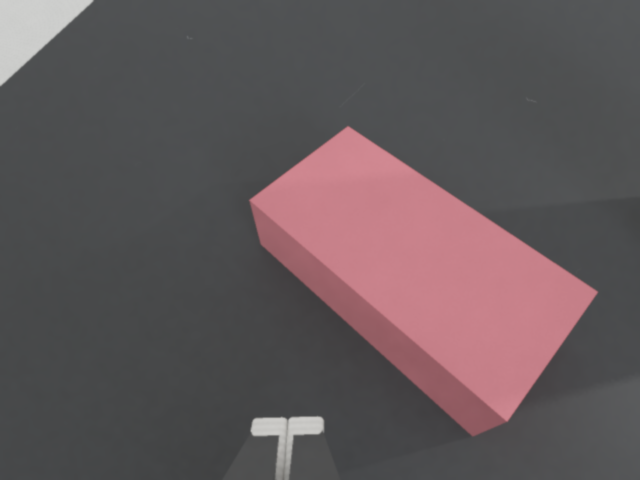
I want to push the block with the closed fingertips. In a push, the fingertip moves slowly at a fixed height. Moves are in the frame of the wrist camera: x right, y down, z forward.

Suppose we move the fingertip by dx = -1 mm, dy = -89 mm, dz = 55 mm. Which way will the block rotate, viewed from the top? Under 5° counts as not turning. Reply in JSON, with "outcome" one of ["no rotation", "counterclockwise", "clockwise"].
{"outcome": "clockwise"}

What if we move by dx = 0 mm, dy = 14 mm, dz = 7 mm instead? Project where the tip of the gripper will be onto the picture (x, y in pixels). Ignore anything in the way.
[291, 478]
